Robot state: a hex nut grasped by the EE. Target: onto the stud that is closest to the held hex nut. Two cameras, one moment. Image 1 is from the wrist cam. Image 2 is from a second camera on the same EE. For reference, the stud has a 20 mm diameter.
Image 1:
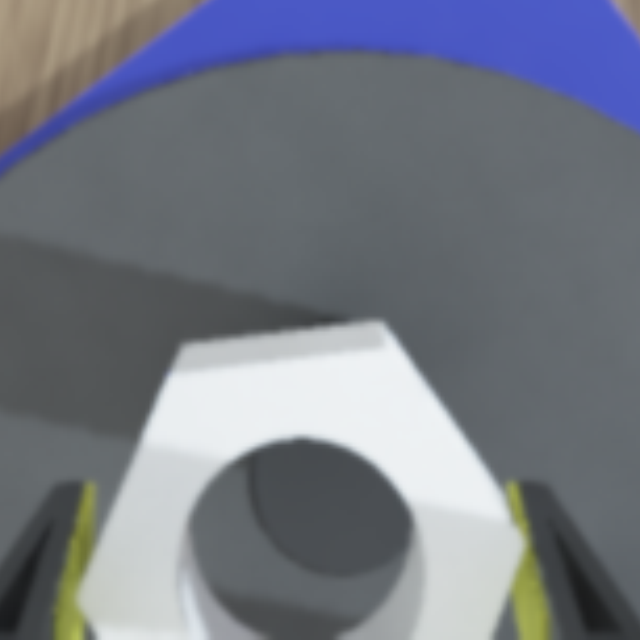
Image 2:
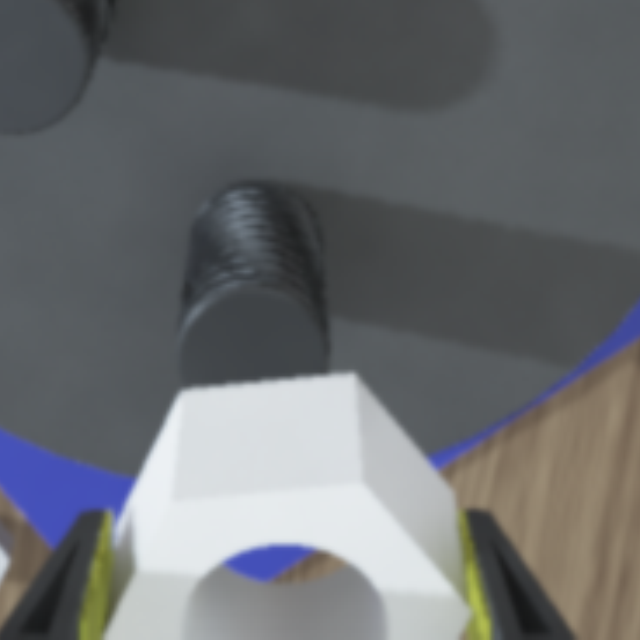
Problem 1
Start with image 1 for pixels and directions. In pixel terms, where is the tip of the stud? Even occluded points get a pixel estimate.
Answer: (341, 479)
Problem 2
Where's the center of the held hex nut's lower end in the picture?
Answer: (301, 519)
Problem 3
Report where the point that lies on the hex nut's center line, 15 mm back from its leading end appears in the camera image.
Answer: (301, 564)
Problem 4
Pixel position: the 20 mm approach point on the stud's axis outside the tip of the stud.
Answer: (345, 544)
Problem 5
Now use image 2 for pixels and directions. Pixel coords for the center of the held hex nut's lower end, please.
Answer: (285, 506)
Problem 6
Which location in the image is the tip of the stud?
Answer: (251, 357)
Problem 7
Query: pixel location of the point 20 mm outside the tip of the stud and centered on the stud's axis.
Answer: (248, 456)
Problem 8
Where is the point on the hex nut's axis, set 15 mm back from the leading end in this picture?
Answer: (285, 614)
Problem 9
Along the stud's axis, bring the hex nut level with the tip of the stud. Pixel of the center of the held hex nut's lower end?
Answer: (284, 381)
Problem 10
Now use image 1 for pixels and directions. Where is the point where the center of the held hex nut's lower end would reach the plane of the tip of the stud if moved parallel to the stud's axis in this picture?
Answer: (301, 445)
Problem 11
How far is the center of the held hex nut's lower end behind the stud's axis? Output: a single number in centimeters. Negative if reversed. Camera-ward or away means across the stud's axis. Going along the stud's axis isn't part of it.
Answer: -0.35
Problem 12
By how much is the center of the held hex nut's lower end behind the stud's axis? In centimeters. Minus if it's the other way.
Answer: -0.35
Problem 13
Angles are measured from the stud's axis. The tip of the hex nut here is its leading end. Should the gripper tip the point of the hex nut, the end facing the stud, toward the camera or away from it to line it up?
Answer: Toward the camera
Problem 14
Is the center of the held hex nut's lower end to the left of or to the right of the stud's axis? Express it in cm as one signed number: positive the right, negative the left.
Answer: -0.40
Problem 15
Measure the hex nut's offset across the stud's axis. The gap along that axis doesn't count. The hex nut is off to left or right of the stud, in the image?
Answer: Left
